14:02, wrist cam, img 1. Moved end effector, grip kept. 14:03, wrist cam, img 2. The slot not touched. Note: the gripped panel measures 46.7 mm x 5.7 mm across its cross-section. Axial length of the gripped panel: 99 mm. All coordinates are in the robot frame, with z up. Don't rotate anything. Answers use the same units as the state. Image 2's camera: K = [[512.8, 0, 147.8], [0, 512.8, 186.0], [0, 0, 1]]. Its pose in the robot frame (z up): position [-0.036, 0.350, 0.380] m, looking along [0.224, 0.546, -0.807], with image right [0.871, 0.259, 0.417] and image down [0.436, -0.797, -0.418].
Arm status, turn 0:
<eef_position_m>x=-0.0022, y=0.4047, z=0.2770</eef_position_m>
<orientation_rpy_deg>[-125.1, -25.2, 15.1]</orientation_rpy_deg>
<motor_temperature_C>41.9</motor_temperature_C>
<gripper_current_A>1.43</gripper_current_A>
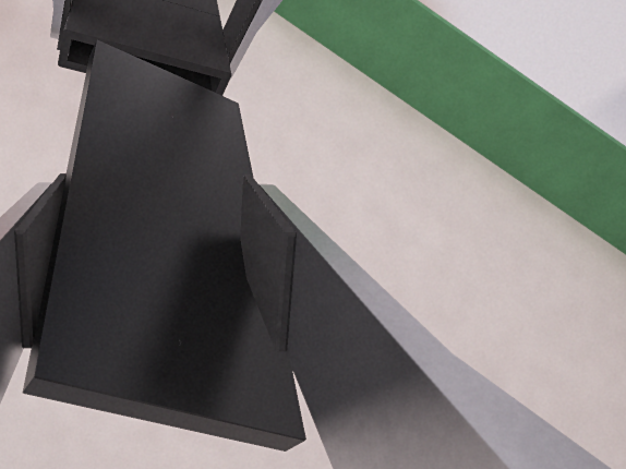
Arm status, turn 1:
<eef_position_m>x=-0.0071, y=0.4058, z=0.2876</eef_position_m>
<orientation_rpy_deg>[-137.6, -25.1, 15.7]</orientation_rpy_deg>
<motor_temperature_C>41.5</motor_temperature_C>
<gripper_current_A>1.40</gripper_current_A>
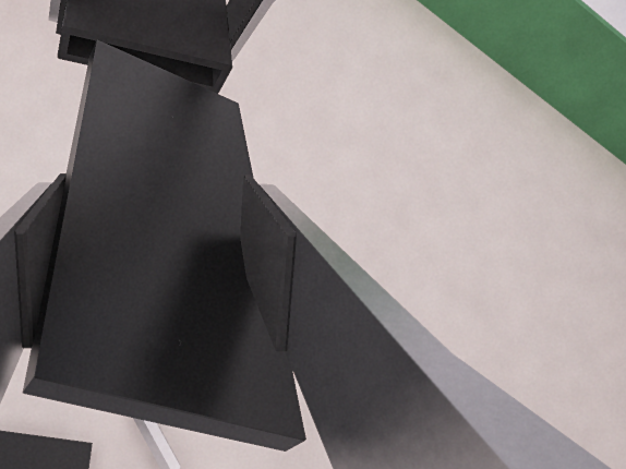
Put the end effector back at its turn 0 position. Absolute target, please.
x=-0.0022, y=0.4047, z=0.2770
